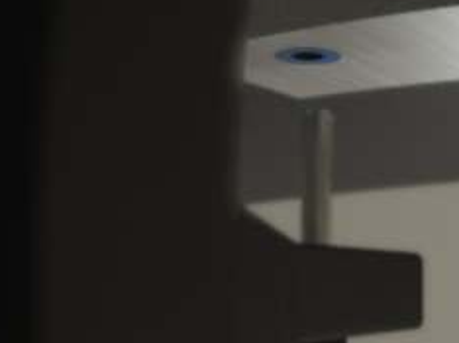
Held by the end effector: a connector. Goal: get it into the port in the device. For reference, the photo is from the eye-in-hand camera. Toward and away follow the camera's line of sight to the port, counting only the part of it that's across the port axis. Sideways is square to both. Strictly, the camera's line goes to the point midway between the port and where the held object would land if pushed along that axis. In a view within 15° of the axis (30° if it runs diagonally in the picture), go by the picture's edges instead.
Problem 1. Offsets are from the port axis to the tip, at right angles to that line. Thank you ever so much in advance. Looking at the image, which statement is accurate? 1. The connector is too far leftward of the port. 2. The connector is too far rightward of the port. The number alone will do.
2
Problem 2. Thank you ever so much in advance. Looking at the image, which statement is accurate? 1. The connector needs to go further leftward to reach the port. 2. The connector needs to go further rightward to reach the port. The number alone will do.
1
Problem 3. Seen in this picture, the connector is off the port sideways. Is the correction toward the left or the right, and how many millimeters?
Toward the left, 1.9 mm
